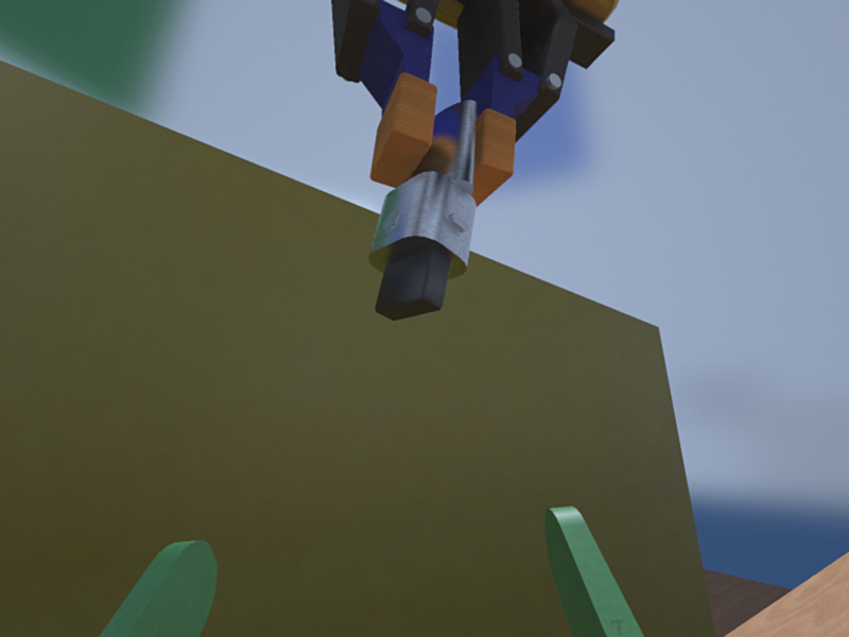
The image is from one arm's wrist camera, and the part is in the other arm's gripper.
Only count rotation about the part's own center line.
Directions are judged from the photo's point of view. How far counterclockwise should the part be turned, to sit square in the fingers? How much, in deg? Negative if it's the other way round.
+22
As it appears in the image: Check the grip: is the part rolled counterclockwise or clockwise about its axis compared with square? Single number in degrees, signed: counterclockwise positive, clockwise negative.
-22
